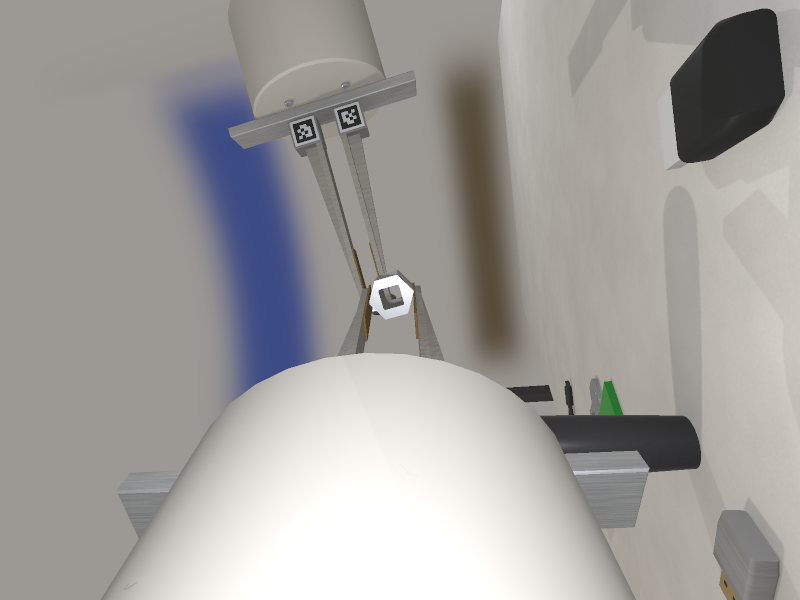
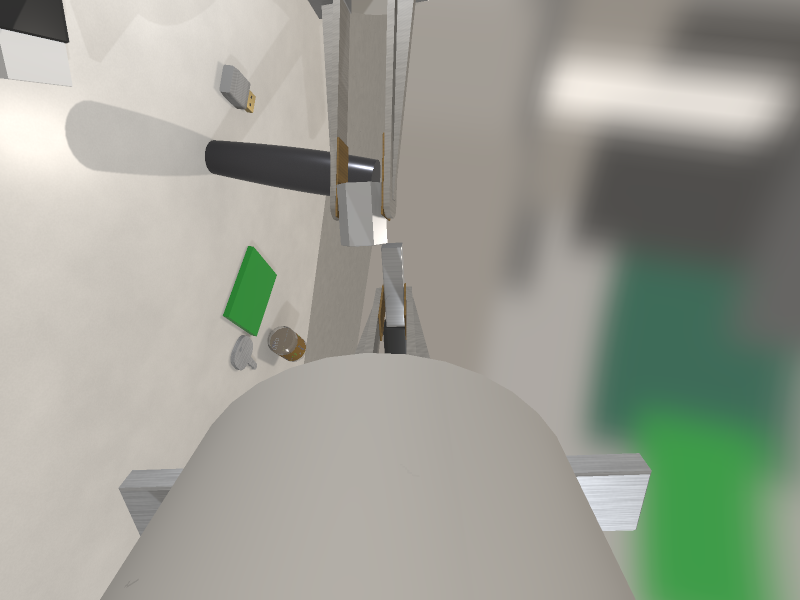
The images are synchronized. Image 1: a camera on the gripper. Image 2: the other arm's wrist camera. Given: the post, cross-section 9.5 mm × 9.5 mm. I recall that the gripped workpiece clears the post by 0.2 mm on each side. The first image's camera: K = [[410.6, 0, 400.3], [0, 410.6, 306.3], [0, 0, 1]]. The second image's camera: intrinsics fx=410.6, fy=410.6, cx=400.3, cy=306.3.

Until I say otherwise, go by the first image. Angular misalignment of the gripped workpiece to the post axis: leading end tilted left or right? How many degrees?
2 degrees left
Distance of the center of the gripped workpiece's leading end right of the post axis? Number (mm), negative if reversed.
11
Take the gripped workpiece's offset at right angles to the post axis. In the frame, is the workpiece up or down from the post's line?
It's up from the line in the frame.
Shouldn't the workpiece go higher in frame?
No
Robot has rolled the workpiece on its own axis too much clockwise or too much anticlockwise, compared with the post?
anticlockwise
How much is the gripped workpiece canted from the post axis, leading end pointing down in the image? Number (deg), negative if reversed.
-10
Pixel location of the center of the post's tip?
[372, 302]
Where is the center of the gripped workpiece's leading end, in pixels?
[393, 289]
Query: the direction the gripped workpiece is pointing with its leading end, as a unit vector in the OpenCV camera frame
[0.01, -0.17, 0.99]
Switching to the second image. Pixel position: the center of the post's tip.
[391, 245]
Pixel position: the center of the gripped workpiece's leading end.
[364, 244]
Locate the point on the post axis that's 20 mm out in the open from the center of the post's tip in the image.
[389, 202]
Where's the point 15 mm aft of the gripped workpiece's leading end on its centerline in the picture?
[362, 211]
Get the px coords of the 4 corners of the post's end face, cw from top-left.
[383, 243], [402, 242], [401, 247], [380, 248]
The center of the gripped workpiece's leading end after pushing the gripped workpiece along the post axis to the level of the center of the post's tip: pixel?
[364, 248]
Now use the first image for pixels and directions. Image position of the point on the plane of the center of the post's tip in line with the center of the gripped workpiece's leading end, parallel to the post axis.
[393, 289]
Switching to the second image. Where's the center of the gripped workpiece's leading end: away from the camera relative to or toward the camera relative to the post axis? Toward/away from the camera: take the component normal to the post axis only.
Toward
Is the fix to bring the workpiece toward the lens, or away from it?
Away from the lens, 2 mm.
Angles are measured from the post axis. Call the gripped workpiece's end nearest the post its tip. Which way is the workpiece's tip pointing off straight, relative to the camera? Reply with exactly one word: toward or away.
toward
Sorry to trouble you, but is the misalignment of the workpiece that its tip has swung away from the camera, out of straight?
No
